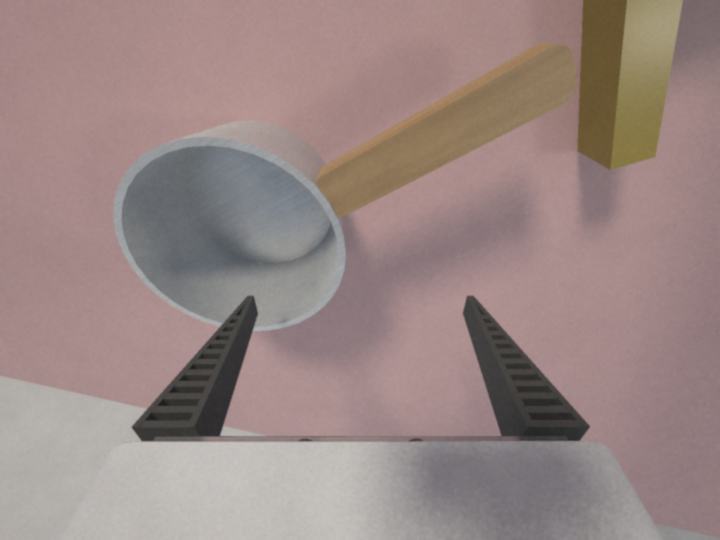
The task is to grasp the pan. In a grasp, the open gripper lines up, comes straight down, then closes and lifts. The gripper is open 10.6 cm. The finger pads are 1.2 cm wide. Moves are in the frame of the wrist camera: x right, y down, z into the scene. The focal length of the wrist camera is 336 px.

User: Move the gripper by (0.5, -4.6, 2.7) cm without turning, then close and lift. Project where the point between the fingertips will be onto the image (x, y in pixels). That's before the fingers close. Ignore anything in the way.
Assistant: (368, 221)

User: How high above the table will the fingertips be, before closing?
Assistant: 2.7 cm

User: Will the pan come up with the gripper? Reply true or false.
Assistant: true

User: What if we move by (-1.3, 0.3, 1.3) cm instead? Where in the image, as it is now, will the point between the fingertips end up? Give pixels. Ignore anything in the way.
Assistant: (336, 307)

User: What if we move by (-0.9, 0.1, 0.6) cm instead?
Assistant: (343, 305)
